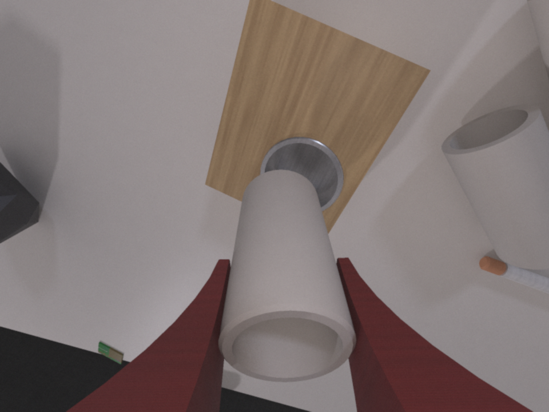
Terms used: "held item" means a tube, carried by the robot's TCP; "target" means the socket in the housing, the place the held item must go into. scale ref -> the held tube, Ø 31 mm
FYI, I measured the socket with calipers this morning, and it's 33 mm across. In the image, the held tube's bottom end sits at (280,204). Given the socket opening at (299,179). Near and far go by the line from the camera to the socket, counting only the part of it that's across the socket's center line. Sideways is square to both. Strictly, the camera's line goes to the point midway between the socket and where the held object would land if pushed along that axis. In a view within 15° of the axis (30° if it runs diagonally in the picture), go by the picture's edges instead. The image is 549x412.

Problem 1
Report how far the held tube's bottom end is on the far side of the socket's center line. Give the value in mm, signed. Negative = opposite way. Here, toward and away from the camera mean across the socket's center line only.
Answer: 6.2
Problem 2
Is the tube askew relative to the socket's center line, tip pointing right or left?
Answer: Left
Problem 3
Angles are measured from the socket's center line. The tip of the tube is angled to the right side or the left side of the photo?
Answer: It is angled to the left side.
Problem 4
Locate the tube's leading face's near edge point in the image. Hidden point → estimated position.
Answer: (294,172)
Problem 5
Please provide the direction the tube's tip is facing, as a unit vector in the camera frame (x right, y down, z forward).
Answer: [-0.01, -0.55, 0.83]
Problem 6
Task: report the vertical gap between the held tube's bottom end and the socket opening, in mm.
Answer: 15.6 mm
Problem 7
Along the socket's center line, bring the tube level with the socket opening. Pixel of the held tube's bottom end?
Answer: (288,187)
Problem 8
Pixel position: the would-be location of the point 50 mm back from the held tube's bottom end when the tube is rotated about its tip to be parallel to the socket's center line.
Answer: (232,297)
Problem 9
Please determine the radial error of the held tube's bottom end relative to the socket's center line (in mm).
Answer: 6.9 mm
